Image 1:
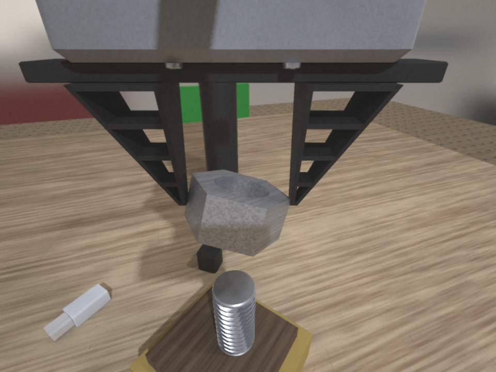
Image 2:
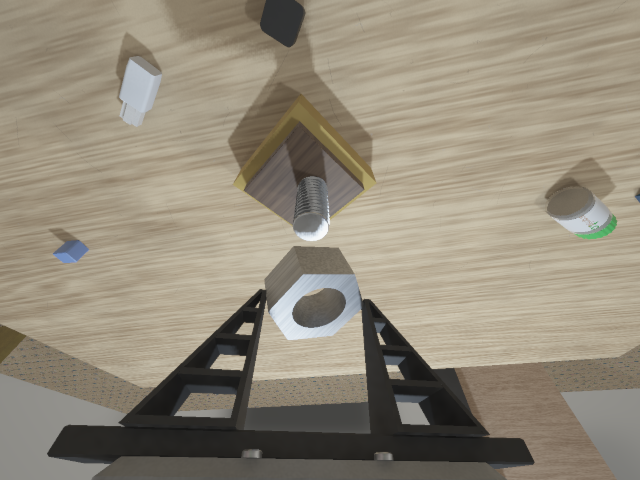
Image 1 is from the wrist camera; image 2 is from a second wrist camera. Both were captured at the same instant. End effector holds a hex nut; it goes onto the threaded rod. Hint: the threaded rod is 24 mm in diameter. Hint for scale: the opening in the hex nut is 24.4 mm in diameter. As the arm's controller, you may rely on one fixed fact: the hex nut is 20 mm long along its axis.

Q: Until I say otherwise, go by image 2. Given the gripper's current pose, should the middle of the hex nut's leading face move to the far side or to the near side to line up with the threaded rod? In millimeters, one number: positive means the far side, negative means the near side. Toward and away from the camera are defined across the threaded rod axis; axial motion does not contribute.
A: 0.0

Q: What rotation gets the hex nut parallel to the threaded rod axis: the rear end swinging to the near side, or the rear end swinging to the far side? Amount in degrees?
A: far side, 11°

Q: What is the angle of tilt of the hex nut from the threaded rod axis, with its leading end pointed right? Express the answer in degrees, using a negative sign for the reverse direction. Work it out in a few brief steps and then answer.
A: Leading end at (308, 278)
20 mm back along its center line: (319, 308)
If it were straight, that would be at (307, 314)
The difference has a component of 11.8 px right
At about 2.27 px/mm, that's 11.8 / 2.27 = 5.2 mm
Its rear end leans asin(5.2 / 20) = 15° that way, so its leading end points left
So: -15
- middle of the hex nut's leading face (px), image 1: (231, 227)
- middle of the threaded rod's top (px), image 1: (233, 286)
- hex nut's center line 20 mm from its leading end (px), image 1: (241, 186)
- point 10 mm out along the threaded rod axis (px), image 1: (233, 273)
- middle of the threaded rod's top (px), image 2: (310, 228)
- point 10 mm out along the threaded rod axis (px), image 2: (310, 238)
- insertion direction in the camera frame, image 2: [0.00, -0.68, 0.74]
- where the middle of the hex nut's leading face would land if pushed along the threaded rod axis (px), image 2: (311, 228)
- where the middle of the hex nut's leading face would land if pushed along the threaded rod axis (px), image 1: (233, 286)
